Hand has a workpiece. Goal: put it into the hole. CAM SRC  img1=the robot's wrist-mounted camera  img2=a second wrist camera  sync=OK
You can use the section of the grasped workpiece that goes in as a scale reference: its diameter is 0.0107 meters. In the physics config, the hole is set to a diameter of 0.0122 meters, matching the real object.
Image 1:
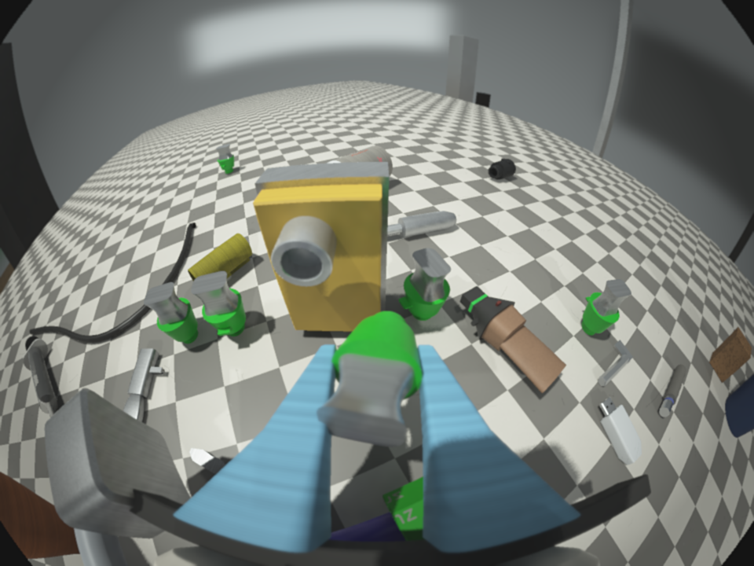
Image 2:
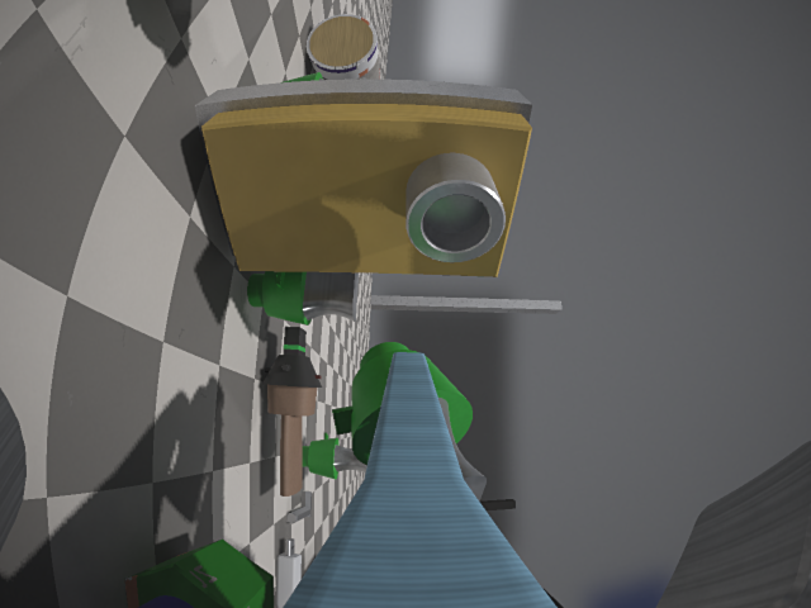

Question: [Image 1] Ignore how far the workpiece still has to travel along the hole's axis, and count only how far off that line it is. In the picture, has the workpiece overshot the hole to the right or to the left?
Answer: It has overshot to the right.

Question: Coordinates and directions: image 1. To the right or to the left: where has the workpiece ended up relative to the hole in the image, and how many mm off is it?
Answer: To the right, 26.2 mm

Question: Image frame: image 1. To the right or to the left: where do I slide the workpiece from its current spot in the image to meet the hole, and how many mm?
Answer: To the left, 26.2 mm

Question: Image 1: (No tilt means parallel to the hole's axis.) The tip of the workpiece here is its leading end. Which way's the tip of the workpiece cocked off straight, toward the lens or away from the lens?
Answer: Away

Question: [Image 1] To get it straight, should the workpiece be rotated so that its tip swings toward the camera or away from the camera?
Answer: Toward the camera

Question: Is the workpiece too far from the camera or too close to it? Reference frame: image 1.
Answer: Too far from the camera, by 8.0 mm.

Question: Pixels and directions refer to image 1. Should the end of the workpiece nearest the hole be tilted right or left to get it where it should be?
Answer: left

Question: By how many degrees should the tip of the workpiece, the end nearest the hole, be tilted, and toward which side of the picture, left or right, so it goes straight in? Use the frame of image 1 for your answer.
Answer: 14° to the left
